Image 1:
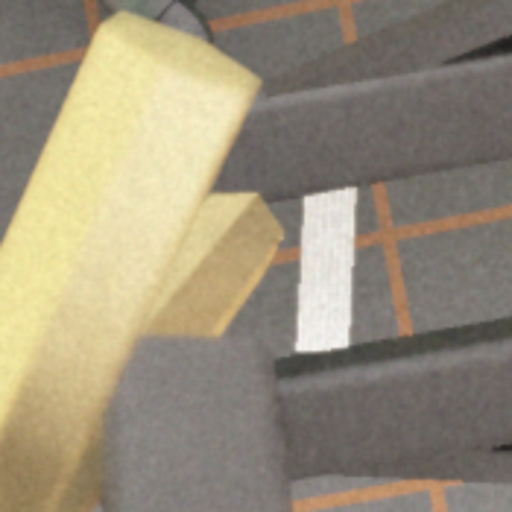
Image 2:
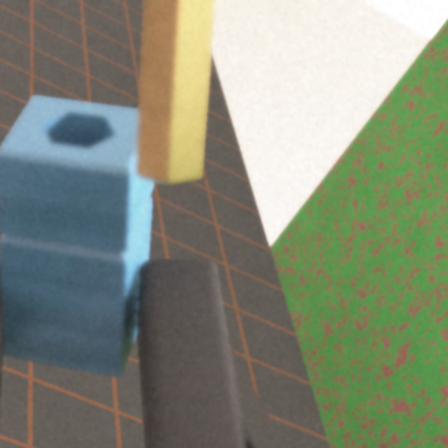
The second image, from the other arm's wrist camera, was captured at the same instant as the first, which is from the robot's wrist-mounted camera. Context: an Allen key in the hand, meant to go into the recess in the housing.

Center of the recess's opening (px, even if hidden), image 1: (126, 362)
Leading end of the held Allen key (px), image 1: (237, 233)
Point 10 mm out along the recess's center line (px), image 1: (125, 402)
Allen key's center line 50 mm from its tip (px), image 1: (39, 478)
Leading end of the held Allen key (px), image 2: (168, 174)
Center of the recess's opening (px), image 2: (78, 129)
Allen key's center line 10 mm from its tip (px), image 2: (176, 50)
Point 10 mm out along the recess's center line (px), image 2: (80, 20)
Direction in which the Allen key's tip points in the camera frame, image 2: [-0.02, 0.89, 0.46]
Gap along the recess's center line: 0.1 cm
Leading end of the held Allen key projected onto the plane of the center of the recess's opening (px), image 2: (167, 181)
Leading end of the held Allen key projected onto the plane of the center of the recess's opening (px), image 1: (237, 231)
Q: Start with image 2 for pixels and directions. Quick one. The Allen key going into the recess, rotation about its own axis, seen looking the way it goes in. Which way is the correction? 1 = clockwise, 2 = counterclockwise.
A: 2
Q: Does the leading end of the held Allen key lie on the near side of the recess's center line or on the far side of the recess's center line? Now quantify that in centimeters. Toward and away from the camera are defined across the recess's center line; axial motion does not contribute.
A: Near side, 0.8 cm
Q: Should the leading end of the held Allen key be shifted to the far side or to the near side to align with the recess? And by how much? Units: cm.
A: Far side, 0.8 cm
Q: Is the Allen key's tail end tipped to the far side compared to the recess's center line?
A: Yes
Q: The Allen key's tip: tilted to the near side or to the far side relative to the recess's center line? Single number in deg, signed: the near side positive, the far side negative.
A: 12
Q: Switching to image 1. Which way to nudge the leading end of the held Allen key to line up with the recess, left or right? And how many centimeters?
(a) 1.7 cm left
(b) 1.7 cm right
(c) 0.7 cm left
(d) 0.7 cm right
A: c
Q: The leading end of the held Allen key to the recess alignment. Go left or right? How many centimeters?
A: Left, 0.7 cm
